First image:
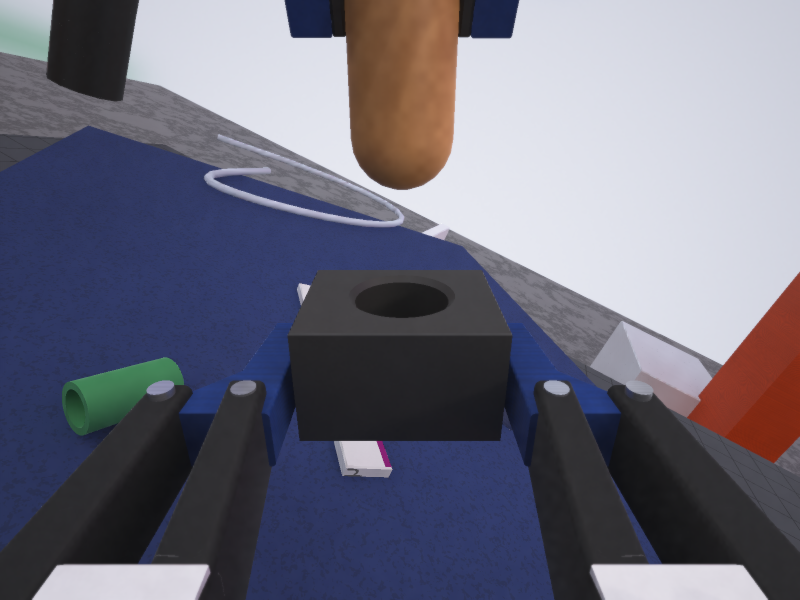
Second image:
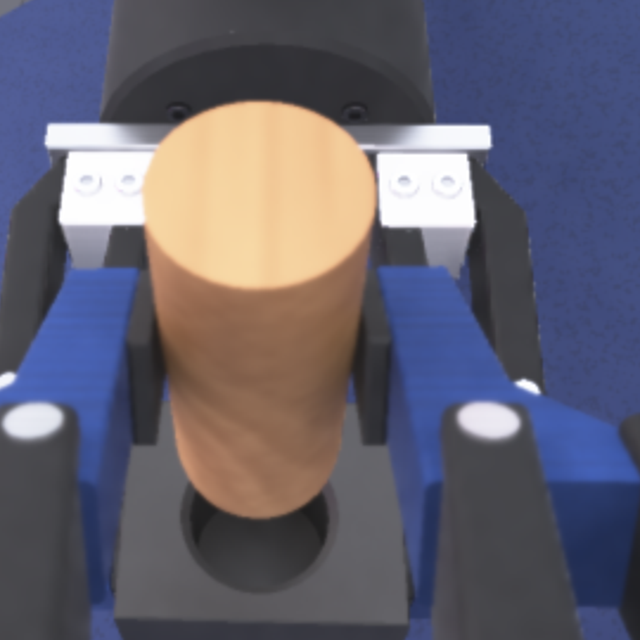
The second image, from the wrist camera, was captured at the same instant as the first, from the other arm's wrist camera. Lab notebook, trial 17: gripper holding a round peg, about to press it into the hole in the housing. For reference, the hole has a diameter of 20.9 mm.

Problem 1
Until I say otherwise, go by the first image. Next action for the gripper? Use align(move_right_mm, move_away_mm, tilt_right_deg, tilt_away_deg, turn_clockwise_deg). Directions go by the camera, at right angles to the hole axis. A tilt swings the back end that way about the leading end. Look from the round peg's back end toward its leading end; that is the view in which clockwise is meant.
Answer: align(0.0, -1.9, 0, 1, 0)
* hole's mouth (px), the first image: [401, 294]
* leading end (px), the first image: [402, 188]
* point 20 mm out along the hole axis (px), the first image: [402, 204]
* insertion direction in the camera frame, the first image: [0.00, 0.91, 0.41]
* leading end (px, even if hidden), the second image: [258, 466]
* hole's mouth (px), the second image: [259, 513]
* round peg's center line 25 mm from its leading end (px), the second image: [258, 375]
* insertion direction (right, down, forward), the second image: [0.04, 0.56, 0.83]
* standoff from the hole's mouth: 23.0 mm
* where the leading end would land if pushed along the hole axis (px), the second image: [258, 526]
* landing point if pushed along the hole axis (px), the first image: [401, 290]
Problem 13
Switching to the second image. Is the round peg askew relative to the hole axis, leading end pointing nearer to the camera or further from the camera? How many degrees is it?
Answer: nearer, 1 degree
